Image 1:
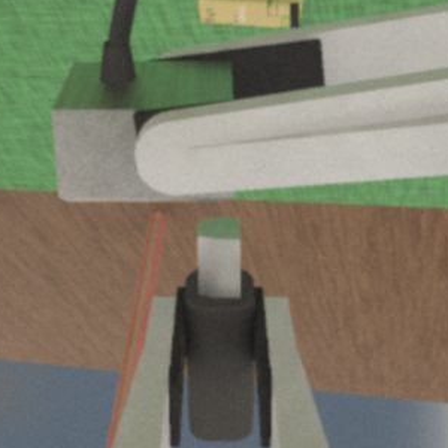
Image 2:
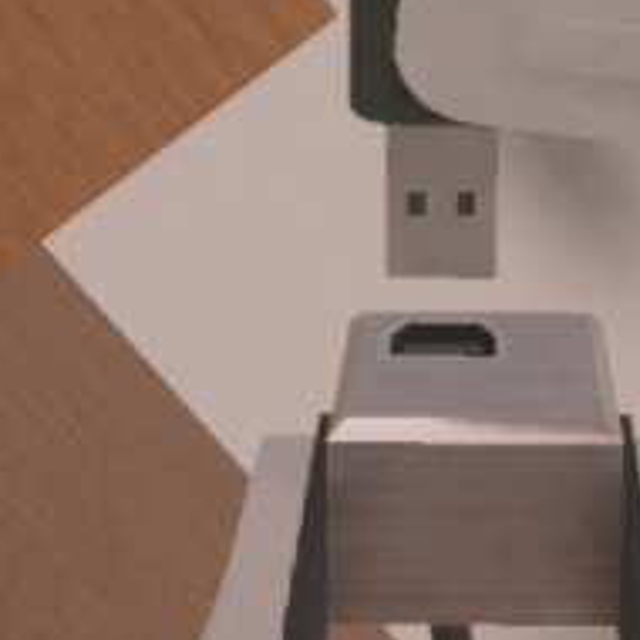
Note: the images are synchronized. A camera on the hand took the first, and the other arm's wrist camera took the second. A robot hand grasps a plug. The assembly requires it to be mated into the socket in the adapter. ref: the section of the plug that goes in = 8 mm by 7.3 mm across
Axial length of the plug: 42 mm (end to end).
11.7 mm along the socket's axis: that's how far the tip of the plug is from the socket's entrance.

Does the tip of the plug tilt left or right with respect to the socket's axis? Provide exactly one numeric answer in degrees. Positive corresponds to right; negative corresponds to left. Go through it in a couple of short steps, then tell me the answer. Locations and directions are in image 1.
Tip at x=218, y=227
30 mm back along its center line: x=220, y=367
If it were straight, that would be at x=219, y=367
The difference has a component of 1.2 px right
At about 5.33 px/mm, that's 1.2 / 5.33 = 0.2 mm
Its tail end leans asin(0.2 / 30) = 0° that way
So: 0
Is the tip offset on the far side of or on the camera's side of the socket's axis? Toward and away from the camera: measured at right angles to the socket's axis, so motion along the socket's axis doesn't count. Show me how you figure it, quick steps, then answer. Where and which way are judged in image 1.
Image 1: tip at x=218, y=227, socket at x=122, y=166
Image 2: tip at x=442, y=263, socket at x=443, y=339
Let g be the gap along the axis, d the offset away from image 1's camera, and s the offset to the right in image 1
s ≈ 16.2 mm
In image 1 it looks 11.5 mm out along the axis: 0.9 g - 0.43 d + 0.03 s = 11.5
In image 2 it looks -0.2 mm across the axis (right is positive): -1.0 d - 0.08 s = -0.2
Solving: g = 11.7 mm, d = -1.1 mm
So: Camera's side
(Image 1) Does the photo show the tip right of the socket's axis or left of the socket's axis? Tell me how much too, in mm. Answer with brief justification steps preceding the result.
Tip at x=218, y=227, socket at x=122, y=166
Gap along the axis ≈ 11.7 mm
Pushed straight in, it lands at x=218, y=166
Its miss has a component of 95.9 px right
Scale that way ≈ 5.91 px/mm
Offset = 95.9 / 5.91 = 16.2 mm
So: 16.2 mm right
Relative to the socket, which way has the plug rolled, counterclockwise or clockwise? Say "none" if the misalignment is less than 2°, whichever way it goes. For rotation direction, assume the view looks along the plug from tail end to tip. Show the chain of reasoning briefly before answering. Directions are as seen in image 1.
Across its tip, its midline runs from x=197, y=227 to x=239, y=227
Matched to the socket, that would run from x=197, y=227 to x=239, y=227
So it's rolled about 0°
So: none
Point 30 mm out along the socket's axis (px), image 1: x=130, y=314
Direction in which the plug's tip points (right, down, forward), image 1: [-0.02, -0.92, -0.38]
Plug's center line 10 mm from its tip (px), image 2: x=443, y=133
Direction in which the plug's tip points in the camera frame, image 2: [-0.02, 0.98, 0.18]
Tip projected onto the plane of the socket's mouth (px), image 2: x=440, y=413
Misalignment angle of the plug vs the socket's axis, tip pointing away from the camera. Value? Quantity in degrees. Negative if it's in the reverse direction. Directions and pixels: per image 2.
0
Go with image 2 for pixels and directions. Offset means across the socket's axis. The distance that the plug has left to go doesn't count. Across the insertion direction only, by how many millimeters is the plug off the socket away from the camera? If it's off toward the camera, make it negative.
-16.3 mm
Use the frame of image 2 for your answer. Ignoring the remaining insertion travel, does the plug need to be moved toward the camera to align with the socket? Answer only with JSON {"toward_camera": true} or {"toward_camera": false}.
{"toward_camera": false}
